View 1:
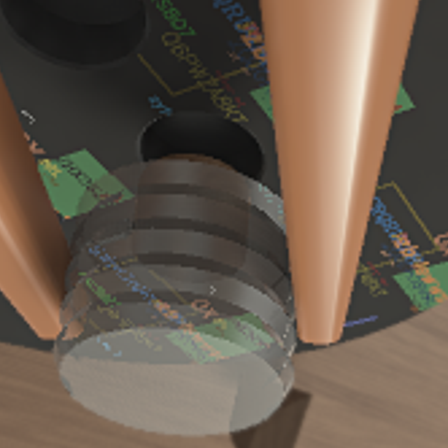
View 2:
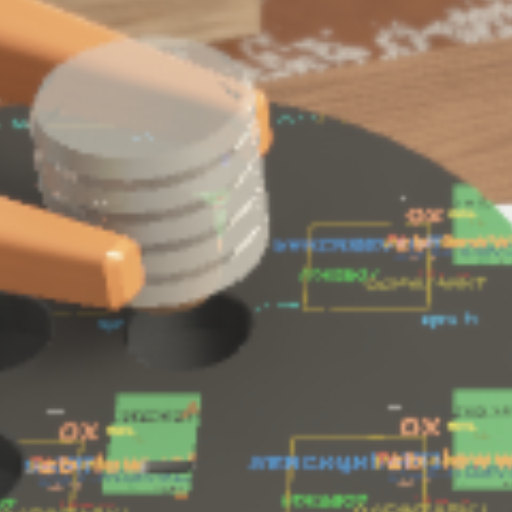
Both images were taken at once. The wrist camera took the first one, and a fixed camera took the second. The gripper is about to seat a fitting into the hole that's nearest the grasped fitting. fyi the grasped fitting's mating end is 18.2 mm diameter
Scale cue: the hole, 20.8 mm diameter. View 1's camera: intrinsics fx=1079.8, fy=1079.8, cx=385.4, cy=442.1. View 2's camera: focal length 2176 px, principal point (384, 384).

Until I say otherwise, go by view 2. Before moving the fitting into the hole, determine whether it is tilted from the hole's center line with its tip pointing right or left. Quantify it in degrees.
0 degrees

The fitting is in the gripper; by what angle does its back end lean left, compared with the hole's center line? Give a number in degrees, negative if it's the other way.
0

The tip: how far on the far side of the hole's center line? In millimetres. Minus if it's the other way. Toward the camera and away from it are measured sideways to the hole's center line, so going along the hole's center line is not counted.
2

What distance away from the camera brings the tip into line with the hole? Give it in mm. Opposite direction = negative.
-2

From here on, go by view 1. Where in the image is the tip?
(195, 189)

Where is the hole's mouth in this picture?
(201, 157)

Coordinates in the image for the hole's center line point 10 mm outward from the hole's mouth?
(196, 204)

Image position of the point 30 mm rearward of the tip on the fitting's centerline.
(177, 346)

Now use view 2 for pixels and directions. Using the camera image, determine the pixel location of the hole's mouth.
(188, 327)

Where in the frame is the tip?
(167, 279)

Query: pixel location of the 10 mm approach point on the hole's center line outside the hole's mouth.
(181, 281)

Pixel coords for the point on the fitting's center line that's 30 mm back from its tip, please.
(145, 131)

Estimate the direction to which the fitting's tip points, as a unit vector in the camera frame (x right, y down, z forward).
[0.05, 0.74, 0.67]

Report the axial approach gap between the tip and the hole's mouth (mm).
9 mm

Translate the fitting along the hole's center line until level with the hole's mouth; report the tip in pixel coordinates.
(173, 322)

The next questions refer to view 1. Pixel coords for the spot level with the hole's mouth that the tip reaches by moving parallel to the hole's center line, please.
(200, 145)
